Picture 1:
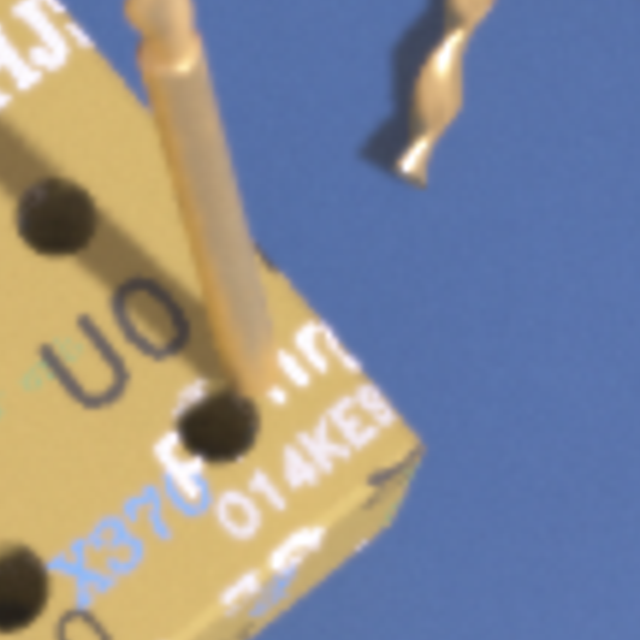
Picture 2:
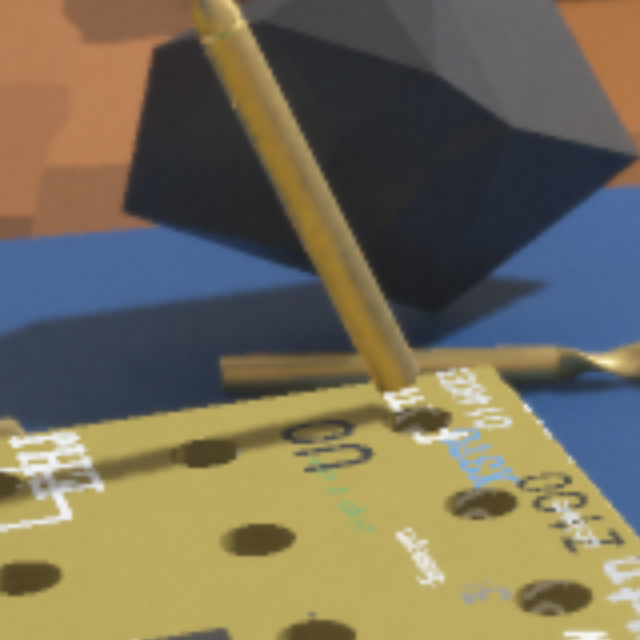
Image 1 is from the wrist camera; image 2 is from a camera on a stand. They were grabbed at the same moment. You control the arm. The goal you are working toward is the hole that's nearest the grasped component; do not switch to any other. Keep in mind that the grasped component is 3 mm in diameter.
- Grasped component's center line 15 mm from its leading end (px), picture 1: [208, 199]
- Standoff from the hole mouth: 1.6 mm
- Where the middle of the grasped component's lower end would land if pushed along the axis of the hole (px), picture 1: [252, 384]
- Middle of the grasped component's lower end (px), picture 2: [400, 383]
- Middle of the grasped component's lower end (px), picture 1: [254, 376]
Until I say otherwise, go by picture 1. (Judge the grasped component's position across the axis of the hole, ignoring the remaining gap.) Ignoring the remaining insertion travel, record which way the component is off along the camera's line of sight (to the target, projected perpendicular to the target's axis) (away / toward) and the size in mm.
Away, 2.3 mm
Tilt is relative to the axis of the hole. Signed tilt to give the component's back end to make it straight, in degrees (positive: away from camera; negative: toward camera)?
-15°
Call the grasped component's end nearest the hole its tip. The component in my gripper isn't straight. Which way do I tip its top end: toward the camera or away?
Toward the camera.
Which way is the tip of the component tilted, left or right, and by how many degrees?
Right, 16 degrees
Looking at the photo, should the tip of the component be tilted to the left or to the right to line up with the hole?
To the left.
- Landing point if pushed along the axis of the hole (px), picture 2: [401, 406]
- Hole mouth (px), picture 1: [217, 420]
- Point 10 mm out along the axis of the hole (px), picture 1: [228, 365]
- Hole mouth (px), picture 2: [417, 420]
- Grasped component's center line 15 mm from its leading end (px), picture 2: [300, 187]
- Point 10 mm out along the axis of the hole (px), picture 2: [410, 273]
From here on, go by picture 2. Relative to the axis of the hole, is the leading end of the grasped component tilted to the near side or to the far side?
Far side
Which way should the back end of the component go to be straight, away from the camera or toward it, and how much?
Away from the camera, 4 degrees.
